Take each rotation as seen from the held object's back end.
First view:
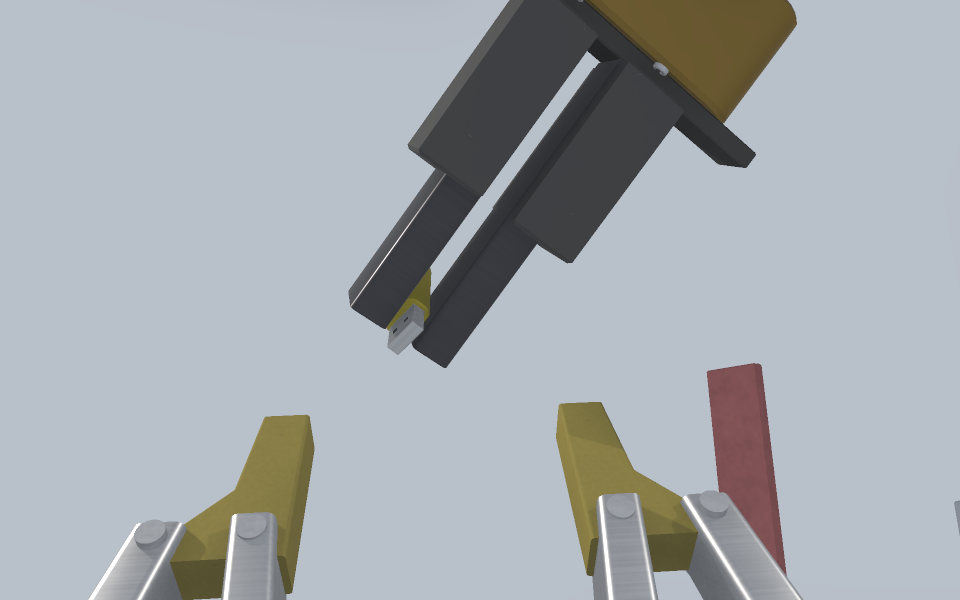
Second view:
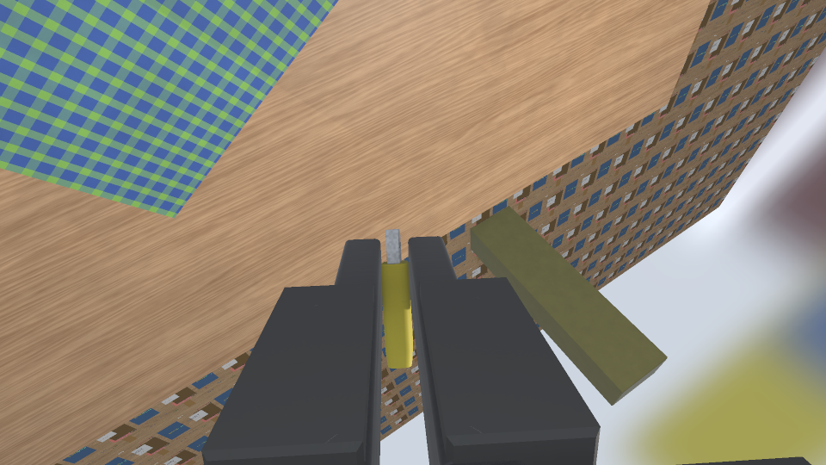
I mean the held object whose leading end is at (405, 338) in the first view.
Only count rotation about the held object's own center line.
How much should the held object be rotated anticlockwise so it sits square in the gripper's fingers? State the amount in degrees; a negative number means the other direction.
-4.5
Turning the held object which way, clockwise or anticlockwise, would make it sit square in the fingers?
clockwise
